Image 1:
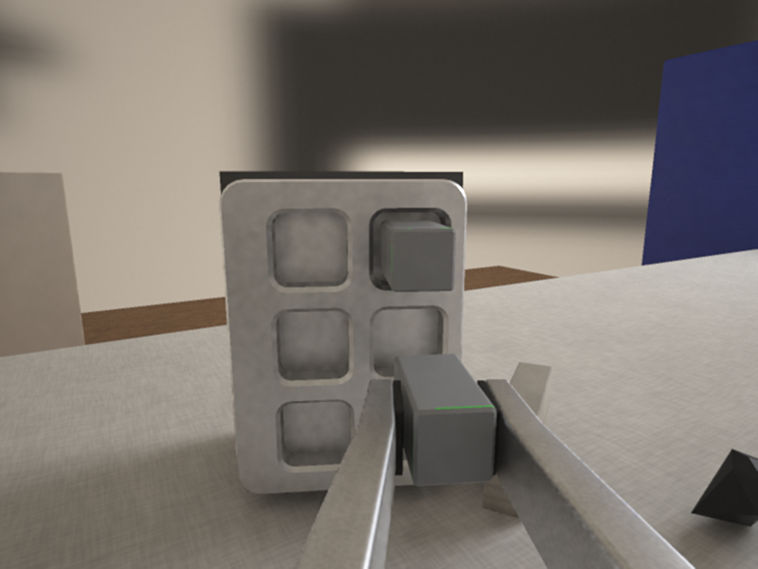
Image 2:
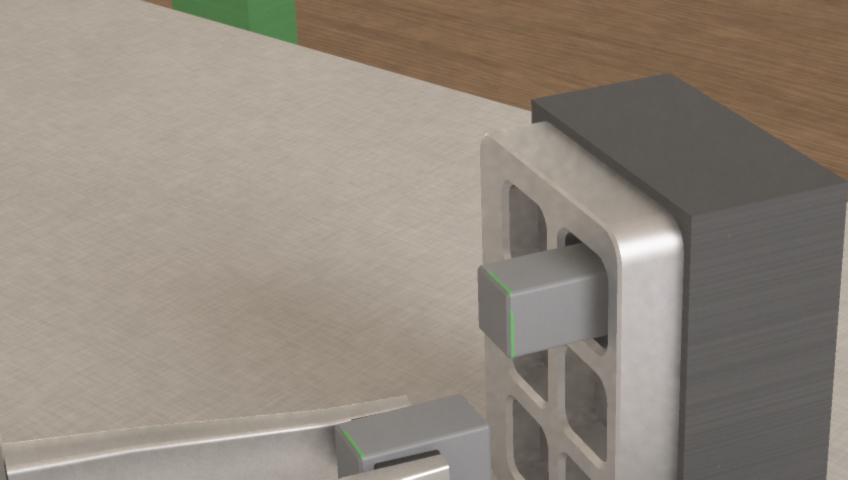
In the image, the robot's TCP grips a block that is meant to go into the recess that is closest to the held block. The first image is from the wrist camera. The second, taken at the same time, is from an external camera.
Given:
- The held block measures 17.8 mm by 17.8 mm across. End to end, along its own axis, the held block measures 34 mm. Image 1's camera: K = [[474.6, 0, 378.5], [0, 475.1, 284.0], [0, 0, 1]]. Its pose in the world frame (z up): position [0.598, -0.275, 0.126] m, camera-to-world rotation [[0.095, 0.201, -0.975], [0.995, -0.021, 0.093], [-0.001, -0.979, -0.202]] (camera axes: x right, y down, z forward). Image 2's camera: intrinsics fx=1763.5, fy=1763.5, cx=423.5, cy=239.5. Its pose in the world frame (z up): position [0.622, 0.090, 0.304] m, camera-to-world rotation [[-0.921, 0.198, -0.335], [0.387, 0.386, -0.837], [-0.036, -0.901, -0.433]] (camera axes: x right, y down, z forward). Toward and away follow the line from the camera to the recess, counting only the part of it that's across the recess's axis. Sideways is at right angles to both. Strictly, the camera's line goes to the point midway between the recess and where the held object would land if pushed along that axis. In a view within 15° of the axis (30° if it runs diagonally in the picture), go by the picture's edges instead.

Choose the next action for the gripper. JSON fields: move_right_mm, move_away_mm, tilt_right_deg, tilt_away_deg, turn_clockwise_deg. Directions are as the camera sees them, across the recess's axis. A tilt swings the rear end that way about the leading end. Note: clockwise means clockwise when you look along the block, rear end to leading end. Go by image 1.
{"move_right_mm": 0.8, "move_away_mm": -1.6, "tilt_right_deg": 0, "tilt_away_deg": 0, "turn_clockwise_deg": 0}
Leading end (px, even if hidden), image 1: (424,383)
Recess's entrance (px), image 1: (409,344)
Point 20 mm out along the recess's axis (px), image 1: (419,366)
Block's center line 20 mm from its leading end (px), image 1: (440,417)
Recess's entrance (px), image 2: (581,405)
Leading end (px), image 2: (477,438)
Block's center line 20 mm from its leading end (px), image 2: (402,457)
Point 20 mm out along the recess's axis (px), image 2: (509,424)
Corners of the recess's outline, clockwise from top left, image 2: (559,343), (604,386), (603,469), (560,423)
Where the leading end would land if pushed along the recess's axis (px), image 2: (581,411)
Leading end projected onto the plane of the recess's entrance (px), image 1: (408,349)
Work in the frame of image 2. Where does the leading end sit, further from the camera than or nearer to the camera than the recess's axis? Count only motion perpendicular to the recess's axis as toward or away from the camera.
Further
